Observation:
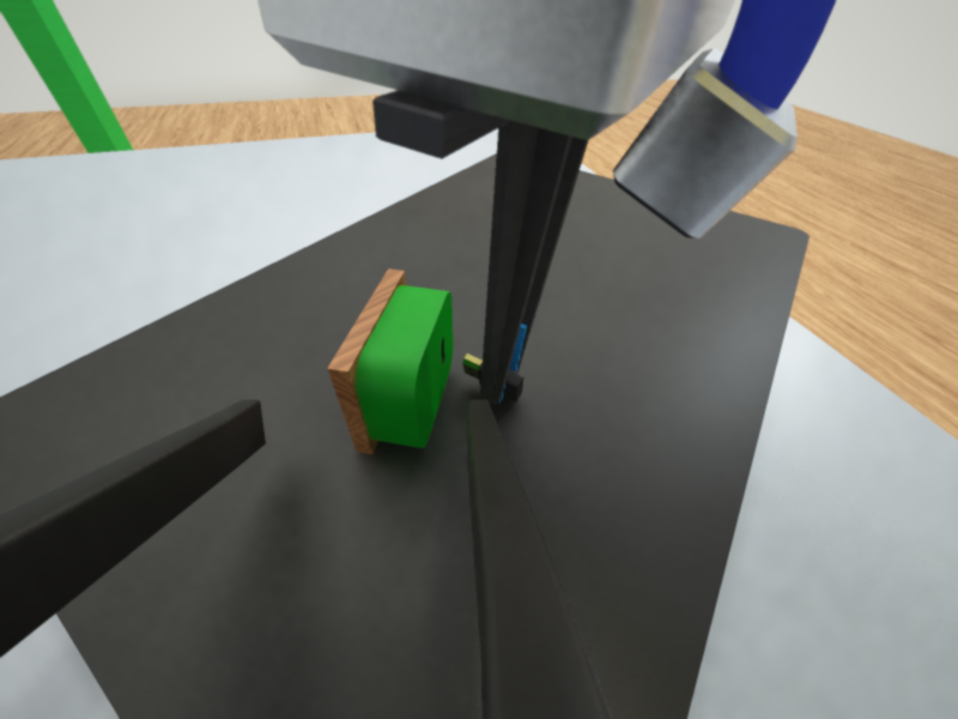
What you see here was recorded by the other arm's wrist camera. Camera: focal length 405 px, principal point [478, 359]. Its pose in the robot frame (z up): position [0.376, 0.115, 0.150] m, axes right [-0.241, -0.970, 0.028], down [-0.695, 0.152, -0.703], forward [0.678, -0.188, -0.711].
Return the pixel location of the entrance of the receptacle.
[442, 351]
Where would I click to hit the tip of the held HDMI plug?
[465, 364]
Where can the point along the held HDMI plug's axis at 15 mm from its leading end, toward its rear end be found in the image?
[493, 377]
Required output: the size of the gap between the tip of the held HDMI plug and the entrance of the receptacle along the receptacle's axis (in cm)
0.9
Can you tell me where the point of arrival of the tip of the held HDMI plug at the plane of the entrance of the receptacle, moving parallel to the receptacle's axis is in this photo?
[447, 361]
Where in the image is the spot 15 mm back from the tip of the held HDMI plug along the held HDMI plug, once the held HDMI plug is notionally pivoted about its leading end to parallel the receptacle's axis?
[496, 368]
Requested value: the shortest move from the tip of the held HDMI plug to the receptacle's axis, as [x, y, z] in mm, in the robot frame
[-6.9, 3.1, 14.1]
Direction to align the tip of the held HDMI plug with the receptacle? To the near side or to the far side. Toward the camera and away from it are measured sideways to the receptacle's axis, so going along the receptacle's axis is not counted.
near side
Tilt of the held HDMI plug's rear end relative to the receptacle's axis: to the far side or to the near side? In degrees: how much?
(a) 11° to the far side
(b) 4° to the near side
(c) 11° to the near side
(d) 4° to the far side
c
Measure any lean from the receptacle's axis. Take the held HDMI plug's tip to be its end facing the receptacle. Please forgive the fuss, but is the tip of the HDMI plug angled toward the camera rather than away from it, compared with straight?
No
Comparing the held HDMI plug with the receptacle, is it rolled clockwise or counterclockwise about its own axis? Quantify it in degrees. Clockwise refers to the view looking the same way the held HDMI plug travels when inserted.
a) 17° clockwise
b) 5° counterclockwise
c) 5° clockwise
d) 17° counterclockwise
d
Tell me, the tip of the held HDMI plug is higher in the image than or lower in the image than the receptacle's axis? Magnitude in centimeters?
0.4 cm lower
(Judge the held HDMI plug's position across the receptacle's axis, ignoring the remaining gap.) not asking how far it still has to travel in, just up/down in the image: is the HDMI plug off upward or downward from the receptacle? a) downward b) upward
a
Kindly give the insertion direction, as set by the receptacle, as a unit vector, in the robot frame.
[0.41, 0.91, 0.00]
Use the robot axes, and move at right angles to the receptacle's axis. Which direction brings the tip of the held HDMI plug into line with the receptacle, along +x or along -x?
-x
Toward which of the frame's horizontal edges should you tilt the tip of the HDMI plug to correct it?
Toward the bottom edge
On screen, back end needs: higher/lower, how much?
Higher, 16°
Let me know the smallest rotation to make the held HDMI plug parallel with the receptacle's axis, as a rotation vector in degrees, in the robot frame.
[-3, 1, 19]
